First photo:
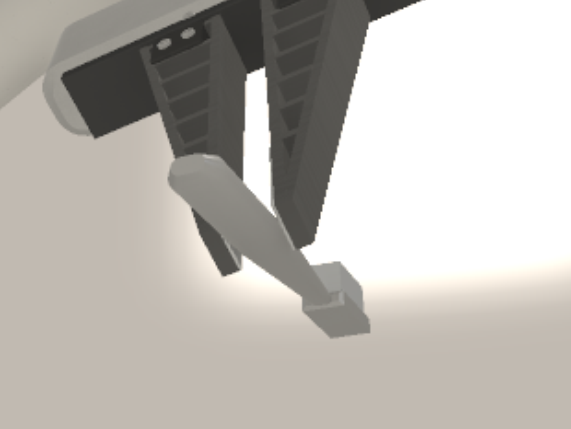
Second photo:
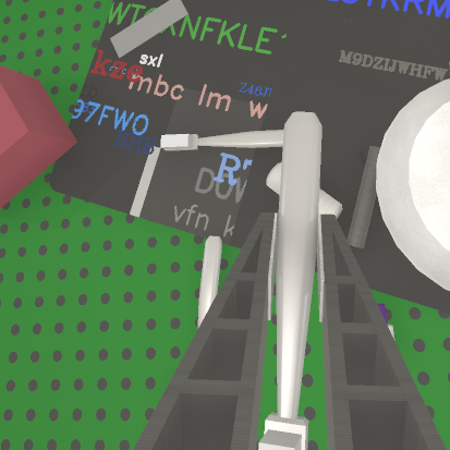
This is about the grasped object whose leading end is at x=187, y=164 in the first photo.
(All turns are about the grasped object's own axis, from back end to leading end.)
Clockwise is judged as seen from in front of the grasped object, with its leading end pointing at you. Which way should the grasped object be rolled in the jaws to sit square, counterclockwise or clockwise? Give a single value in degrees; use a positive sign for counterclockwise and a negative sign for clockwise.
11.7
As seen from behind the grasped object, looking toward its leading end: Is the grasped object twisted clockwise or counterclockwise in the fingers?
Counterclockwise
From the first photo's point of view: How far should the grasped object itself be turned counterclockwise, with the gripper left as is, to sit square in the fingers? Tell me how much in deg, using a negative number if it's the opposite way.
11.7
